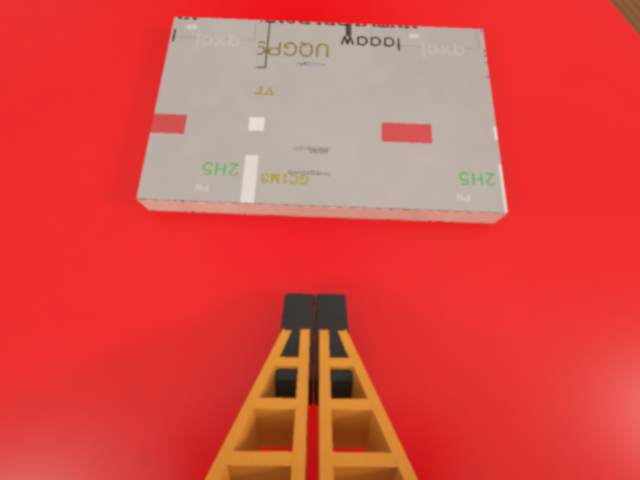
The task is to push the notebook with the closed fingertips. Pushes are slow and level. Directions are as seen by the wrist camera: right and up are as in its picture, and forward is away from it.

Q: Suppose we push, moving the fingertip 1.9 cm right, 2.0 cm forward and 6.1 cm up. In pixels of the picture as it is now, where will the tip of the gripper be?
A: (365, 140)

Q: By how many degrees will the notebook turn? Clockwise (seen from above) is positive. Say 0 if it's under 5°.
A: -11
